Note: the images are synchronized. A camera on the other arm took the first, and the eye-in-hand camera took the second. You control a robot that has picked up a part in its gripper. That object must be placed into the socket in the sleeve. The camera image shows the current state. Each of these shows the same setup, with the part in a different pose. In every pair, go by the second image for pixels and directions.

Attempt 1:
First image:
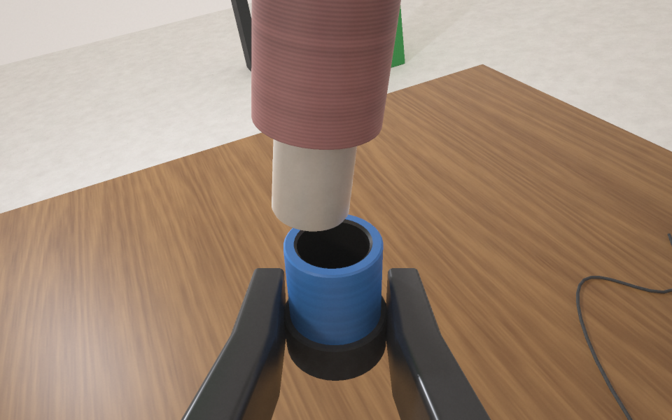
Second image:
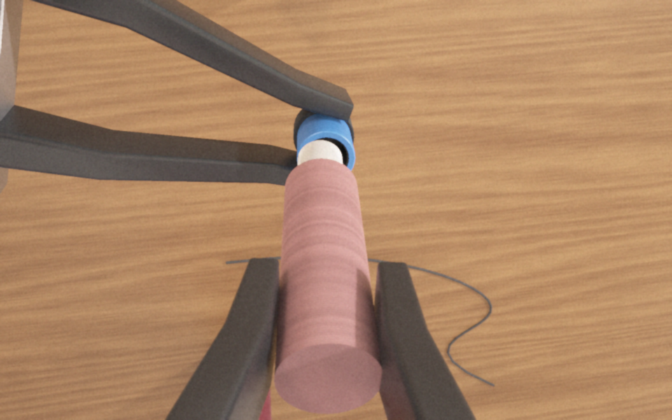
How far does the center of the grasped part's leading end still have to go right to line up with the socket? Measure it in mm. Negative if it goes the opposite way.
2.2
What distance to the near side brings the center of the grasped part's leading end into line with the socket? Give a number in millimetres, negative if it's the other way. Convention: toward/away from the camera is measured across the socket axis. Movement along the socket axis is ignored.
-5.4
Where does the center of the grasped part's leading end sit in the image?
(319, 158)
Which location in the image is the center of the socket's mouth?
(326, 158)
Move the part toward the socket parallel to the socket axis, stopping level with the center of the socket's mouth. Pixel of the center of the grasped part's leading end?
(318, 145)
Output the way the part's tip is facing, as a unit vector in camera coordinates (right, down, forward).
[-0.04, -0.58, 0.82]

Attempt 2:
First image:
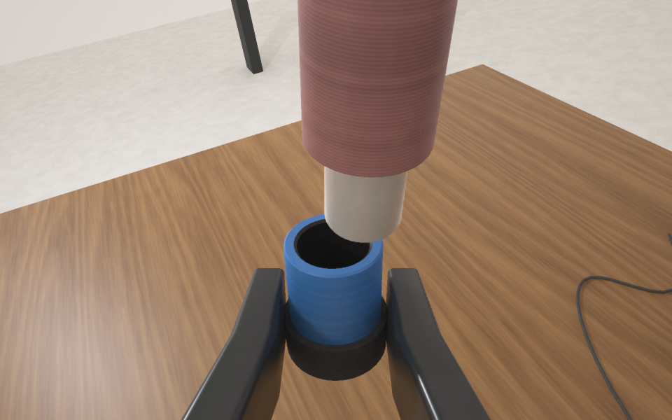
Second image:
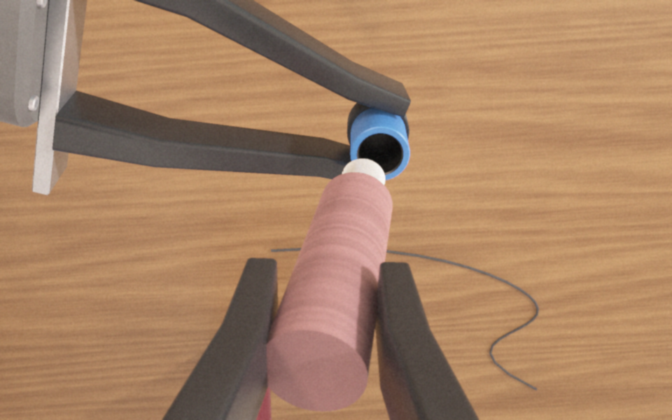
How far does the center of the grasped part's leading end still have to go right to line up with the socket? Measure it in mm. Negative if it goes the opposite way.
6.2
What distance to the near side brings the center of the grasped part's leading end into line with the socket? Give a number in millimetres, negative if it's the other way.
3.7
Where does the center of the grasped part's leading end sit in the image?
(363, 177)
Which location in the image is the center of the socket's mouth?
(380, 154)
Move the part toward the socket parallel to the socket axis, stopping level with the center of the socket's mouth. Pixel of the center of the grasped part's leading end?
(363, 165)
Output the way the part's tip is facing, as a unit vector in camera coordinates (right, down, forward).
[0.16, -0.48, 0.86]

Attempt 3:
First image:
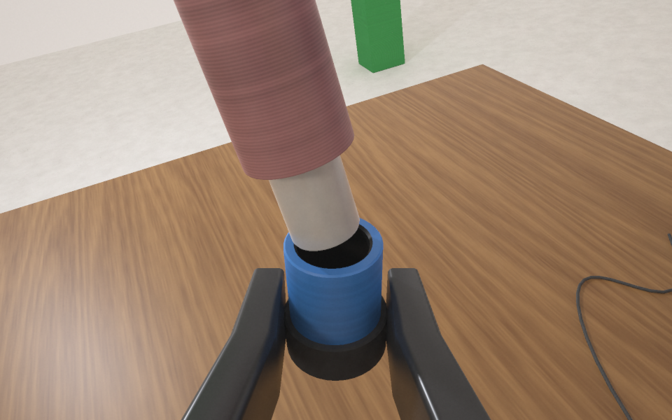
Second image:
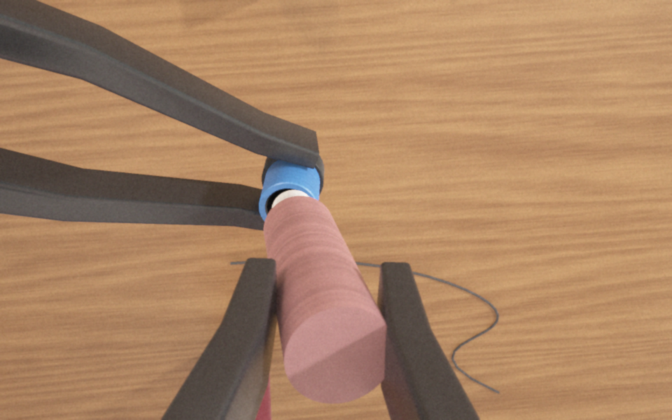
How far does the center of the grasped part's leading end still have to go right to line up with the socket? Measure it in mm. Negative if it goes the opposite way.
-1.6
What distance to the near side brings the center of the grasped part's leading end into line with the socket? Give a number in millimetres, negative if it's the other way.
-1.1
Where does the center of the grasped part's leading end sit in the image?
(292, 209)
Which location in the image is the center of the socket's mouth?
(288, 208)
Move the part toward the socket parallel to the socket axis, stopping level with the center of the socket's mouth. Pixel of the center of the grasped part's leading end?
(293, 206)
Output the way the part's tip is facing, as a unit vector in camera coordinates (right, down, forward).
[-0.18, -0.32, 0.93]

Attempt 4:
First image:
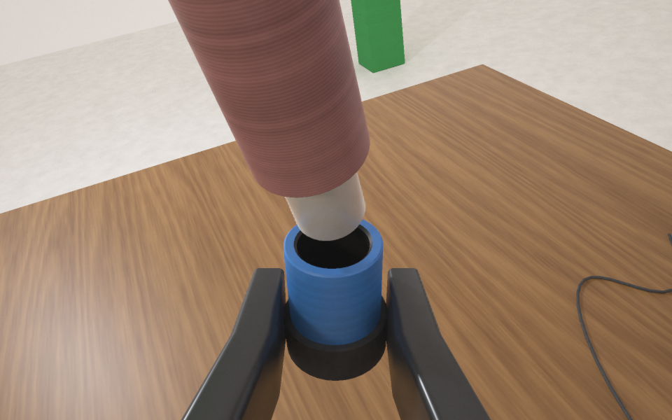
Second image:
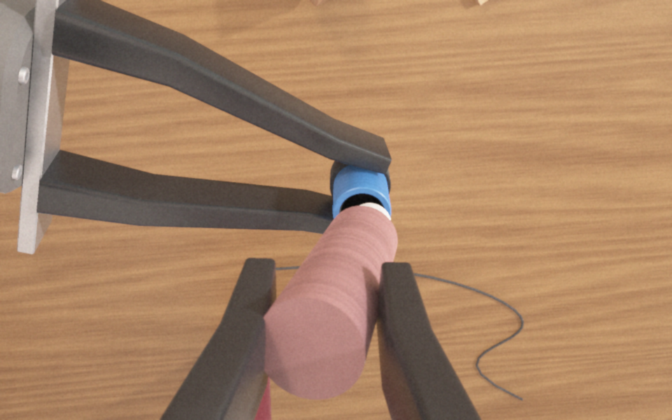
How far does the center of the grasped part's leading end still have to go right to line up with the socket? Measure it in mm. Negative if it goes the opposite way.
-2.7
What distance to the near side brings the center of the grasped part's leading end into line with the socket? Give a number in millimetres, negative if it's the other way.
0.9
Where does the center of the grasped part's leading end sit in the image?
(370, 223)
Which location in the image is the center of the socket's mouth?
(362, 213)
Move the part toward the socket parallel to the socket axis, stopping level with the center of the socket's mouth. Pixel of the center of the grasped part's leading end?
(369, 214)
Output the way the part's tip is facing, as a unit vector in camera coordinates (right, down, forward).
[0.19, -0.26, 0.95]

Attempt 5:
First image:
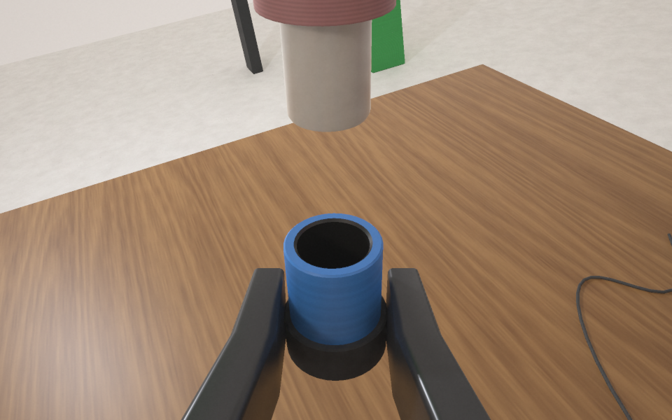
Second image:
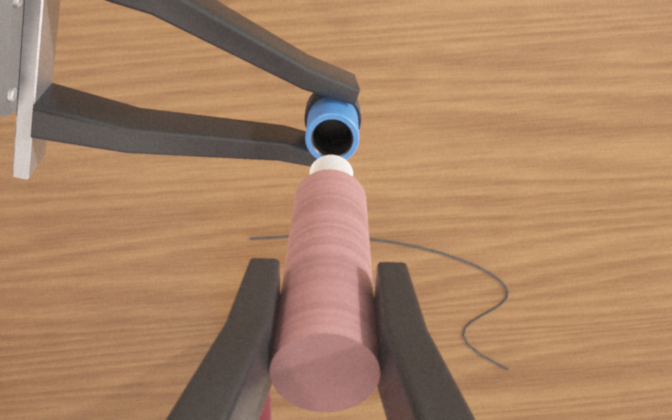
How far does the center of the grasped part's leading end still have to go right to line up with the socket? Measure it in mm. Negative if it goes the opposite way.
0.0
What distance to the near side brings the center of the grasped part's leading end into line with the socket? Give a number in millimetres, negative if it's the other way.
0.0
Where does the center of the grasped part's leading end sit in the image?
(331, 173)
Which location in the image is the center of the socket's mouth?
(332, 139)
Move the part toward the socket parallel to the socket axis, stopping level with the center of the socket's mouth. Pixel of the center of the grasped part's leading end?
(332, 139)
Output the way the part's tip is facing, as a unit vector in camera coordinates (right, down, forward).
[0.01, -0.50, 0.86]
